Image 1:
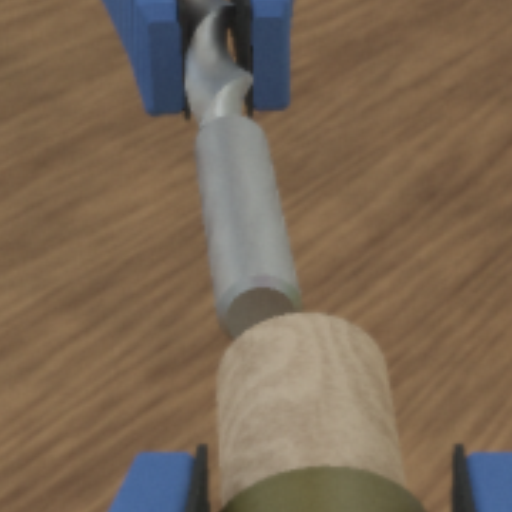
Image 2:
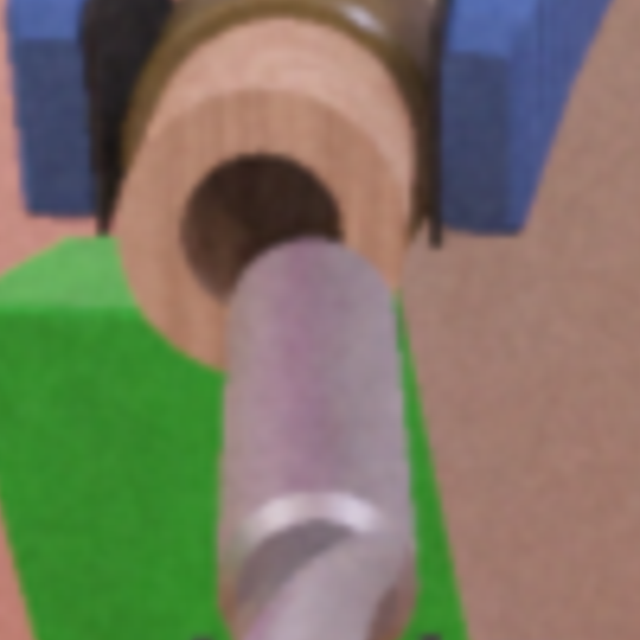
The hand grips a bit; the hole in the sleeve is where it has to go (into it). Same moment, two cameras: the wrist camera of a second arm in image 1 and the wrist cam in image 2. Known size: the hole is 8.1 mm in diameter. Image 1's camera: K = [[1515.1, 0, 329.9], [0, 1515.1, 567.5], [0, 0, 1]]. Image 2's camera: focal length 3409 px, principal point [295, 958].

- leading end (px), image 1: [260, 317]
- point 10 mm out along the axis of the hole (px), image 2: [249, 283]
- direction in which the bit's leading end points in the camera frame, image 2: [0.00, -0.49, 0.87]
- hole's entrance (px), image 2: [261, 234]
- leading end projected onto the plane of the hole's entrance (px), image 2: [321, 261]
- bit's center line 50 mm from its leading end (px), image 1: [217, 74]

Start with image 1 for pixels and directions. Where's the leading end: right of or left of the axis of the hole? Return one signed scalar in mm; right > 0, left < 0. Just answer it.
-3.0

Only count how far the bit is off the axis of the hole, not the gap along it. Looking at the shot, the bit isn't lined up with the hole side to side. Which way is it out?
Left
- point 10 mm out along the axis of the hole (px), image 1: [294, 308]

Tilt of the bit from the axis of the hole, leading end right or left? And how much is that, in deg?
right, 3.2°

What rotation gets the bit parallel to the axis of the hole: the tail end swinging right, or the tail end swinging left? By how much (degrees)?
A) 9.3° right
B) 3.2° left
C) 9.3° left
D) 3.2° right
D
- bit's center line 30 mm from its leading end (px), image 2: [316, 568]
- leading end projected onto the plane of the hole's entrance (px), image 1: [267, 395]

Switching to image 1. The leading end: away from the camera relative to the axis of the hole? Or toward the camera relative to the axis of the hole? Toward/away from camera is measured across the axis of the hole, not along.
away

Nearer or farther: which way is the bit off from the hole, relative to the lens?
Farther
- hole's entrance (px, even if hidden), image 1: [302, 382]
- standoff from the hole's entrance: 10.7 mm
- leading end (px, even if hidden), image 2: [311, 316]

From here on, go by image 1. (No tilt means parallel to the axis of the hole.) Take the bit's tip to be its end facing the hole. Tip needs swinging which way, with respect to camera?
Away from the camera.

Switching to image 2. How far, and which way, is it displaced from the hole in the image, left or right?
2.9 mm right

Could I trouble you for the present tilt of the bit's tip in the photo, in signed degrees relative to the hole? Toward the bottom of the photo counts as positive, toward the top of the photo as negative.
-4.4°
